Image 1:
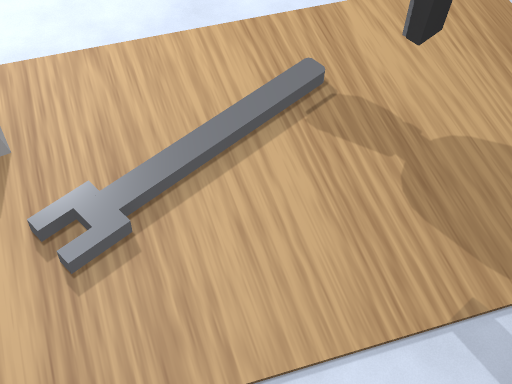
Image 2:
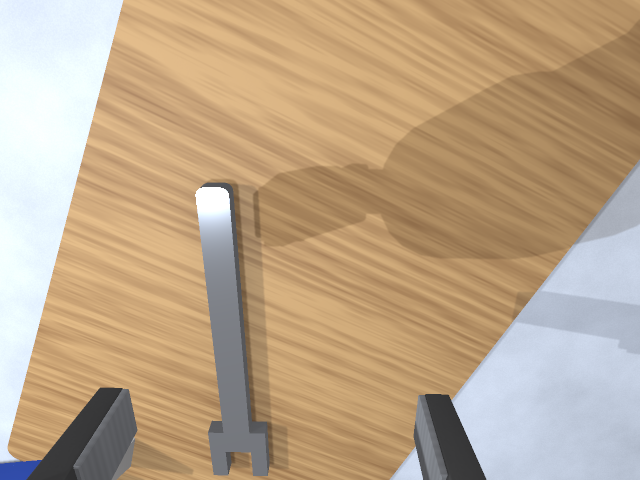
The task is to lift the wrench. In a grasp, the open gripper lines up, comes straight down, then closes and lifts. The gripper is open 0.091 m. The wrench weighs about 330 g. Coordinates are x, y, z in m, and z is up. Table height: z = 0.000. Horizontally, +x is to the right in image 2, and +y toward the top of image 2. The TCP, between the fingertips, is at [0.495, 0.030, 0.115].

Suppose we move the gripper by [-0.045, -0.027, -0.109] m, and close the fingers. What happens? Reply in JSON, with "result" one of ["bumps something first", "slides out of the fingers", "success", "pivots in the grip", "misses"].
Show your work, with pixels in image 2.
Open fingertips: [146, 303] and [300, 306]
Their height above the table: 0.006 m
Way in: clear.
The fingers overlap it by 0.004 m from their tips.
Width at the pads: 0.017 m
Once gripped, the pads press on it head-on.
Weight: about 330 g
Center of mass: [231, 361], 0.042 m horizontally from the middle of where it's gripped
The pads can hold that.
Answer: {"result": "success"}

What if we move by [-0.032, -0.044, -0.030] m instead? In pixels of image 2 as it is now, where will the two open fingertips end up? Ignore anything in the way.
[108, 434] and [318, 438]

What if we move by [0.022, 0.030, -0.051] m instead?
[229, 258] and [453, 261]

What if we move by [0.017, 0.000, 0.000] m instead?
[185, 410] and [468, 416]

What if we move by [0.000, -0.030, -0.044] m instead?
[187, 386] and [391, 390]

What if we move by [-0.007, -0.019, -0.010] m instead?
[134, 430] and [385, 435]

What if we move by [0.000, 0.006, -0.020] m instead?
[155, 354] and [406, 359]

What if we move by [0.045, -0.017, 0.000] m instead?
[275, 451] and [547, 457]
